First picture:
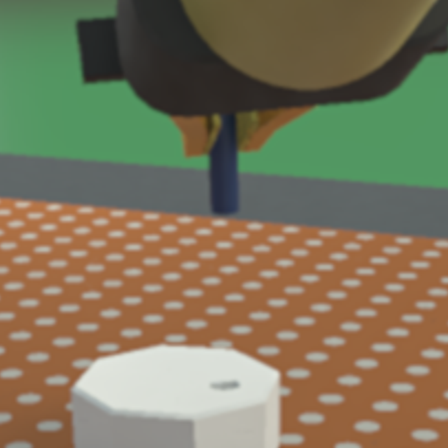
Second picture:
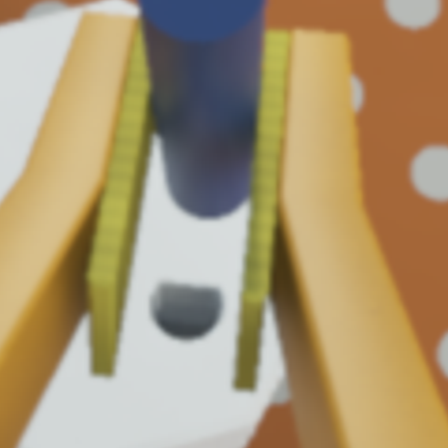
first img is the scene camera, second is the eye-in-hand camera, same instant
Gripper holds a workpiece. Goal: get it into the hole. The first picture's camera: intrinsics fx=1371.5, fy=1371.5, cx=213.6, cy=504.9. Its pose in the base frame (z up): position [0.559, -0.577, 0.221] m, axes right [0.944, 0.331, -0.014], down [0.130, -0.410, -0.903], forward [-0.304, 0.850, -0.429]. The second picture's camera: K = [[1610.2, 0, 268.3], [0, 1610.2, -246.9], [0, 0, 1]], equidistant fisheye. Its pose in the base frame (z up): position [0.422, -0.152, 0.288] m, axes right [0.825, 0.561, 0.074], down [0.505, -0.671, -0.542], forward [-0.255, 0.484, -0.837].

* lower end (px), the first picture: (225, 210)
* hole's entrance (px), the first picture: (224, 384)
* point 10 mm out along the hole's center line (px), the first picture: (224, 360)
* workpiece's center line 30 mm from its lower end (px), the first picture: (221, 129)
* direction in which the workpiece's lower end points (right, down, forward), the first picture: [0.04, 0.86, 0.50]
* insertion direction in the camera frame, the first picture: [0.01, 0.90, 0.43]
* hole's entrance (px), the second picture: (186, 305)
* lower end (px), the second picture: (209, 177)
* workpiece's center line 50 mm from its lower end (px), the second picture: (203, 48)
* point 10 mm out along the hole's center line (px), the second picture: (187, 290)
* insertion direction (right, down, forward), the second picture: [-0.07, 0.54, 0.84]
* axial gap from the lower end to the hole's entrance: 68.5 mm
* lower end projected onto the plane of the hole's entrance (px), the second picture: (192, 305)
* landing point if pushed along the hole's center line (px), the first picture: (226, 384)
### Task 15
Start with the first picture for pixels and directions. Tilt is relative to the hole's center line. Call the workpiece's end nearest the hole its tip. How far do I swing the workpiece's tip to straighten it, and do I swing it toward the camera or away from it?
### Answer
5°, toward the camera
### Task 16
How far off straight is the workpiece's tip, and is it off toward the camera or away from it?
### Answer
5°, away from the camera
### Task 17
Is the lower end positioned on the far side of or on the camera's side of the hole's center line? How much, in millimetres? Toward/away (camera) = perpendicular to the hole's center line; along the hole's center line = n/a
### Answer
far side, 0.2 mm
